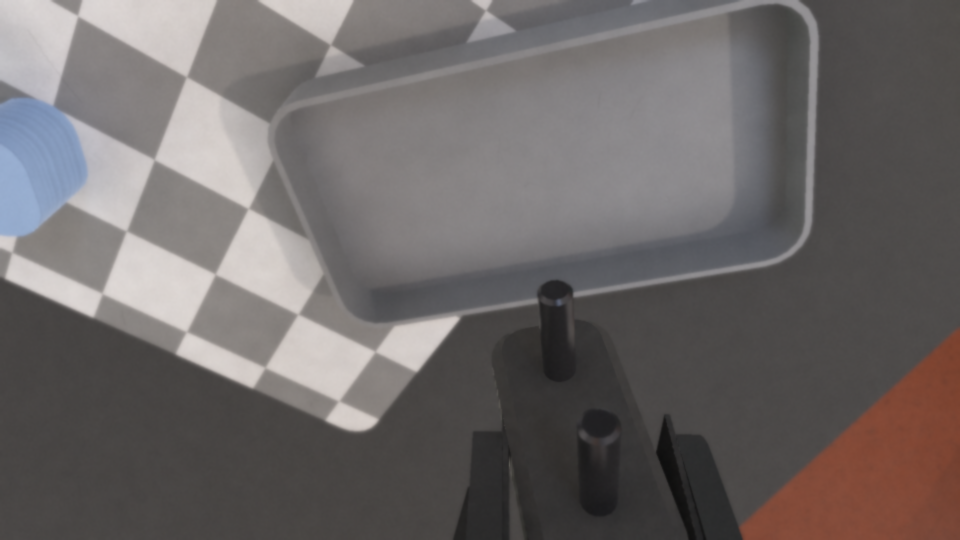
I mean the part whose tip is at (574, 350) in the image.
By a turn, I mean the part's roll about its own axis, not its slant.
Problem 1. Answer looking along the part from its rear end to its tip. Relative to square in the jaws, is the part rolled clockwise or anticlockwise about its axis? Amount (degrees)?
clockwise, 10°
